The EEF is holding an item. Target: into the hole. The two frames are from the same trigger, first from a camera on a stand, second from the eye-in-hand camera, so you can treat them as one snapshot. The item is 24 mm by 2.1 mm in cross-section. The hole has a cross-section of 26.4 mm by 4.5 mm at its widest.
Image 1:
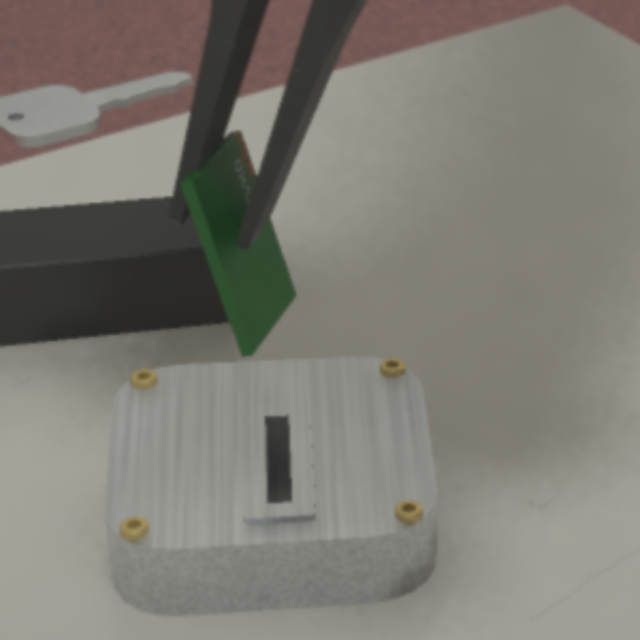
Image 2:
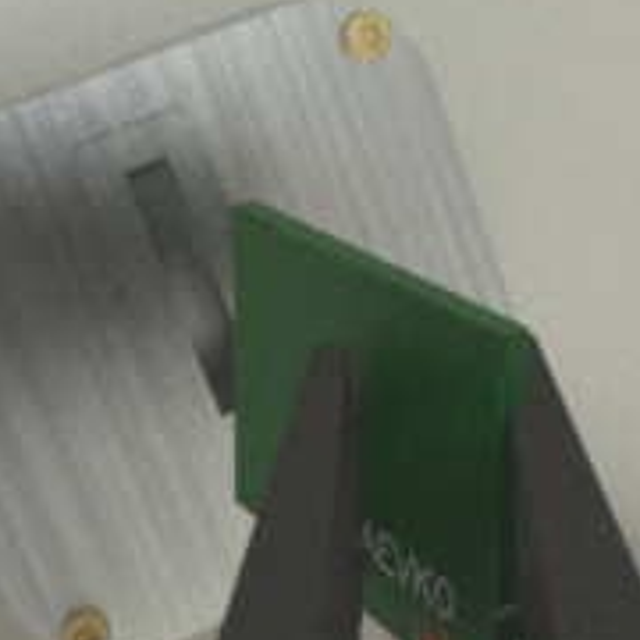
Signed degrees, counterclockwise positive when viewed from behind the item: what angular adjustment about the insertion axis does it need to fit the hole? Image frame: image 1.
+18
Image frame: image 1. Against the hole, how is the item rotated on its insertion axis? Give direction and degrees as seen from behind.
Clockwise 18°
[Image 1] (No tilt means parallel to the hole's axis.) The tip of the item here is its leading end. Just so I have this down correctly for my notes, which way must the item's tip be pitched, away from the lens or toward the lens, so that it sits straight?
Away
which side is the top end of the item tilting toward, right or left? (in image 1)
left
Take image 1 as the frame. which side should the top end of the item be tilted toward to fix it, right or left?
right
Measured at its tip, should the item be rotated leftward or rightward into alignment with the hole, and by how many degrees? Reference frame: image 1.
Leftward, 15°
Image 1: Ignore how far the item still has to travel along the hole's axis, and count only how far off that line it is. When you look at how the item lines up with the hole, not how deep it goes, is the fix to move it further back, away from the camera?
Yes
